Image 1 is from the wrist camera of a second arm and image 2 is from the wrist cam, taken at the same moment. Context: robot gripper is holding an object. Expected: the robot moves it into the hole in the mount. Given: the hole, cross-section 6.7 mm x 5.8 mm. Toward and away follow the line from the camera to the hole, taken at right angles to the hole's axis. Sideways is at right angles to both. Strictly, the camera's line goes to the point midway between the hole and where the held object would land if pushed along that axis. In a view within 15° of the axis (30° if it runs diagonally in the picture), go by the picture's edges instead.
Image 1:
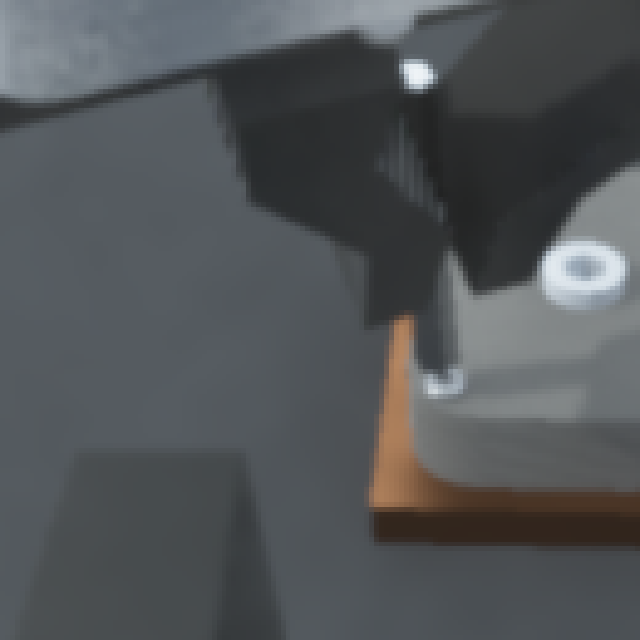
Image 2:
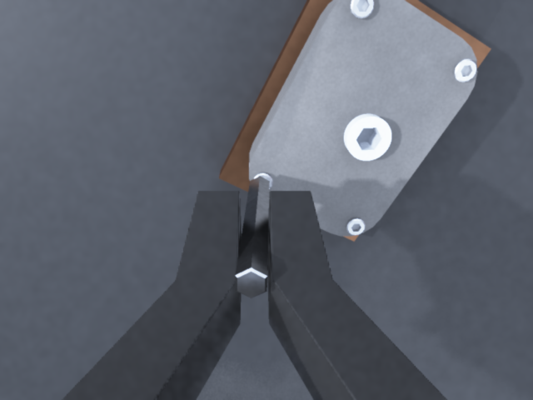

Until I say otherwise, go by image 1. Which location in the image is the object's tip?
(437, 364)
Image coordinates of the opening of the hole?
(584, 267)
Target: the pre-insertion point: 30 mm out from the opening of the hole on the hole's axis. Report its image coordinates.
(592, 81)
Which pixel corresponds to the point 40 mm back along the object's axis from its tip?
(410, 96)
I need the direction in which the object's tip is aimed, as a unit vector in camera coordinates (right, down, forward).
[0.02, 0.72, 0.70]
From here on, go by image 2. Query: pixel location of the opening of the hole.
(369, 139)
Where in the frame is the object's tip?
(259, 185)
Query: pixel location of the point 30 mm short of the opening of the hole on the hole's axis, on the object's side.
(414, 184)
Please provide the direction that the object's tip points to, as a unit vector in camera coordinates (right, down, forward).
[0.02, -0.40, 0.92]
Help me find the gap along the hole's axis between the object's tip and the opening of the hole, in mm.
1 mm
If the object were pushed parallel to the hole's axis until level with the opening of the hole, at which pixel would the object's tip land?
(259, 184)
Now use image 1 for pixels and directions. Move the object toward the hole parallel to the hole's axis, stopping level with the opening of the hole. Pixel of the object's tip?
(437, 371)
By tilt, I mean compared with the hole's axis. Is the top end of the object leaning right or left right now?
Left
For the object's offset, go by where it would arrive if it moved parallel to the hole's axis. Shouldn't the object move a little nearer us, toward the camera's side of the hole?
No
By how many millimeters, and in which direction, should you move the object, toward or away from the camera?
23 mm away from the camera
